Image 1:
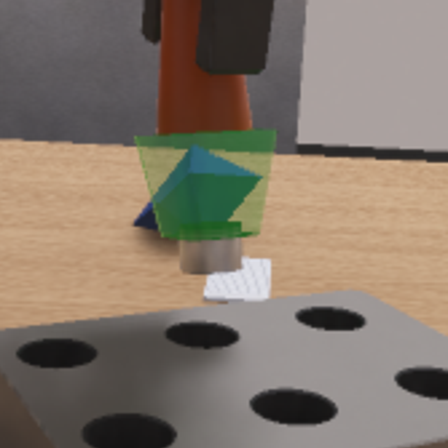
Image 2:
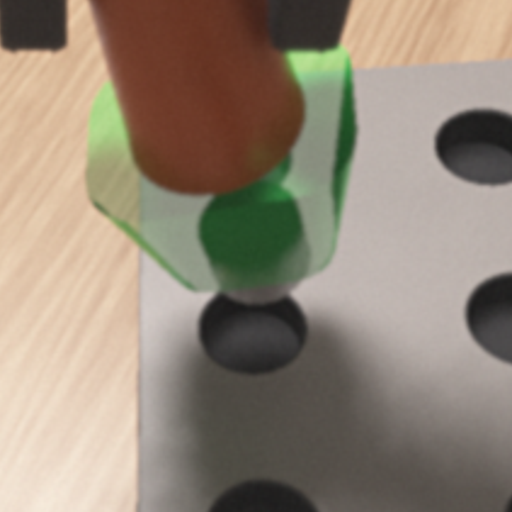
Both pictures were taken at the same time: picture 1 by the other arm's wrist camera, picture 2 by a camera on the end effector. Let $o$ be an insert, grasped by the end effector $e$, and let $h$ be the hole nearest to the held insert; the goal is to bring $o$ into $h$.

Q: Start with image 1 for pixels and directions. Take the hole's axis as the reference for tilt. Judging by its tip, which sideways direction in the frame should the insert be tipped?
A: Left

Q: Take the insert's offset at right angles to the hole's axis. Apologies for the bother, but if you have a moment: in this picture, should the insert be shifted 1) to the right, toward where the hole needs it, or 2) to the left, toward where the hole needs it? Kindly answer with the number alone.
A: 2

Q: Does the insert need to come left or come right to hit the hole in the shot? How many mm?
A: Left, 1.6 mm

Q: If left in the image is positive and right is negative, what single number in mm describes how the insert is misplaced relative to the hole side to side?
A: -1.6 mm

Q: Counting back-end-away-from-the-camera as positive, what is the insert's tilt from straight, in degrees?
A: 11 degrees

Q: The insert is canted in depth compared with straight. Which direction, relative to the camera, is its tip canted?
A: Toward the camera

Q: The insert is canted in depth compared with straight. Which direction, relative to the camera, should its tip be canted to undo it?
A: Away from the camera
